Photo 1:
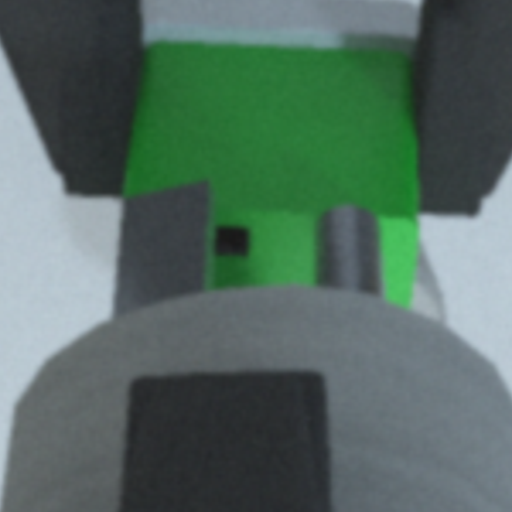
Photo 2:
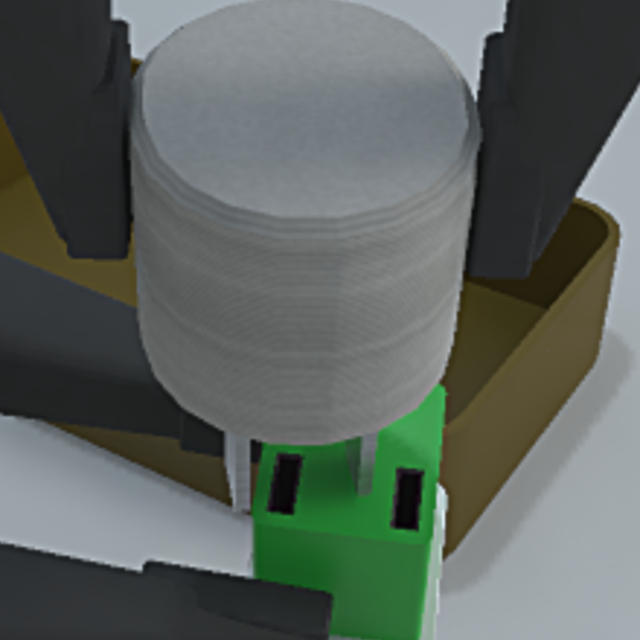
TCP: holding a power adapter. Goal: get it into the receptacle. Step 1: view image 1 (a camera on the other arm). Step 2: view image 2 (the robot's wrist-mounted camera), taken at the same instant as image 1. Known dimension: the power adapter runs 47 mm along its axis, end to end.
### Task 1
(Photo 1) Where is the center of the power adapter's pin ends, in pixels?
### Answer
[266, 242]
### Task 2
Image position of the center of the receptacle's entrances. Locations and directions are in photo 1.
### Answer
[264, 307]
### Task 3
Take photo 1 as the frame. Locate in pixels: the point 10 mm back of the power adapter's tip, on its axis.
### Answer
[265, 345]
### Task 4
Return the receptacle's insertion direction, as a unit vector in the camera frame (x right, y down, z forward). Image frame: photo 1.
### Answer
[0.09, -0.63, 0.78]
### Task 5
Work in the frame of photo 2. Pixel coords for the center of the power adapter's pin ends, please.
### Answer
[288, 442]
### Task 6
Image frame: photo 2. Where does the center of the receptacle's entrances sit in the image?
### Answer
[351, 451]
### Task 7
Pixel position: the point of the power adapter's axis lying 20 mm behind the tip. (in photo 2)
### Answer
[294, 314]
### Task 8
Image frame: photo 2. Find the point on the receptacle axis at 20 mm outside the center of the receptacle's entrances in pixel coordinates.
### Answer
[357, 327]
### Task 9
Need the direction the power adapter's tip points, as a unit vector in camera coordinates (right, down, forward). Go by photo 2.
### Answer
[0.01, 0.73, 0.69]
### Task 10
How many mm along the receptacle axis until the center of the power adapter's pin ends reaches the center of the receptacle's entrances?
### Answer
0.4 mm
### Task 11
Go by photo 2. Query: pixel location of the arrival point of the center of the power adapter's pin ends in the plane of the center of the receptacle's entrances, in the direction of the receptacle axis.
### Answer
[288, 444]
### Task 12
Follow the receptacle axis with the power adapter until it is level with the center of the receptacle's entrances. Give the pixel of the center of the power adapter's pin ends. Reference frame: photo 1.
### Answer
[266, 239]
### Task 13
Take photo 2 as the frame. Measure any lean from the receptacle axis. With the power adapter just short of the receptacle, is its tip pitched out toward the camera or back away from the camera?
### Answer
Out toward the camera
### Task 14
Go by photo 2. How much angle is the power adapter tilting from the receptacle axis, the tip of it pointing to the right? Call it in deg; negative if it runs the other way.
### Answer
-1
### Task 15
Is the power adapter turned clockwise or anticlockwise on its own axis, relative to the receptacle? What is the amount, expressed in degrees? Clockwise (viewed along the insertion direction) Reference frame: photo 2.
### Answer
18° anticlockwise
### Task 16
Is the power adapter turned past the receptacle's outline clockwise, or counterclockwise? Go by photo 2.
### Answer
counterclockwise
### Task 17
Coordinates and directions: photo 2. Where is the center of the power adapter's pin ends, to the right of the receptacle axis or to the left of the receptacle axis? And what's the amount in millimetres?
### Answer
6.7 mm left
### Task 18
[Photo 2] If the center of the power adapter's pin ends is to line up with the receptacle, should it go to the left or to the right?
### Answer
right
